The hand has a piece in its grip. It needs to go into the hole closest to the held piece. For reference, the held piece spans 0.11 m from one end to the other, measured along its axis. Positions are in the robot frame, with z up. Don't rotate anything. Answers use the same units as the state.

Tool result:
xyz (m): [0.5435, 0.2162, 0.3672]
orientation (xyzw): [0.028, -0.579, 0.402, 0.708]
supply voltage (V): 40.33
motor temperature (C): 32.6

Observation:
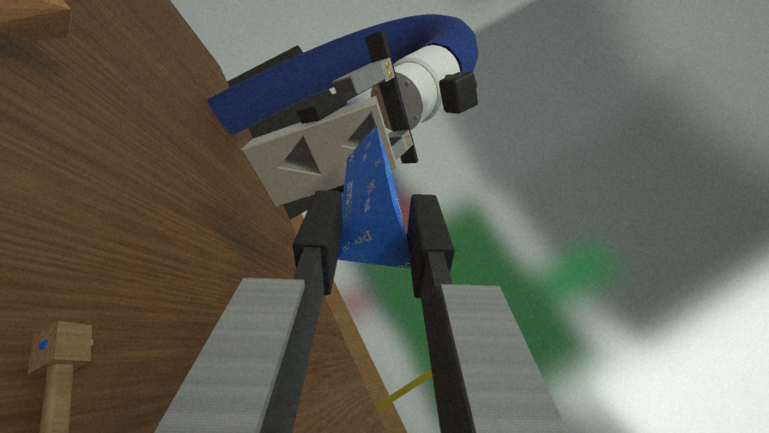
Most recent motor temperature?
32.6 C

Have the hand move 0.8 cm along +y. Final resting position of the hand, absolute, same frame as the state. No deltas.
[0.5435, 0.2242, 0.3672]
